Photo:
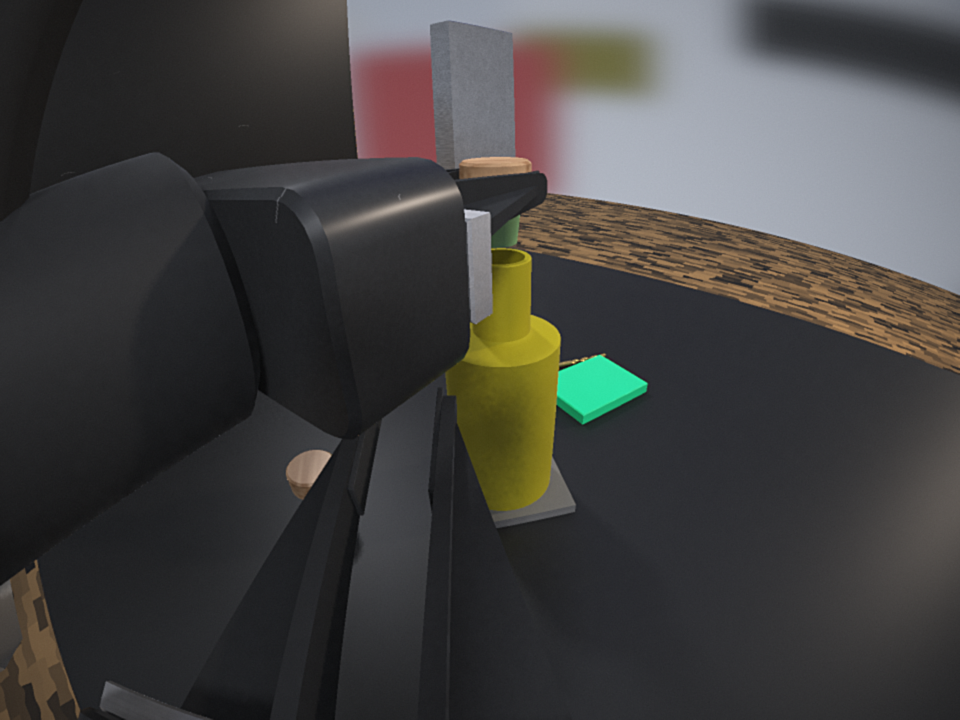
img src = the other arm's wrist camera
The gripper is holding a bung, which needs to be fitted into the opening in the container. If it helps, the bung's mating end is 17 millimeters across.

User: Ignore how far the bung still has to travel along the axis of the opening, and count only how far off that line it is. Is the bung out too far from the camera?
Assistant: No
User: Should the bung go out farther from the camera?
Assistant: Yes
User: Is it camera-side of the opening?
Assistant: Yes.
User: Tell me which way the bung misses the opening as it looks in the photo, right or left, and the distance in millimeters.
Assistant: Left, 1 millimeter
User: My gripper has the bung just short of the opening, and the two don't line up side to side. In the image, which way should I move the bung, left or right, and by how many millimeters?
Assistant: Right, 1 mm
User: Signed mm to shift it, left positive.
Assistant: -1 mm
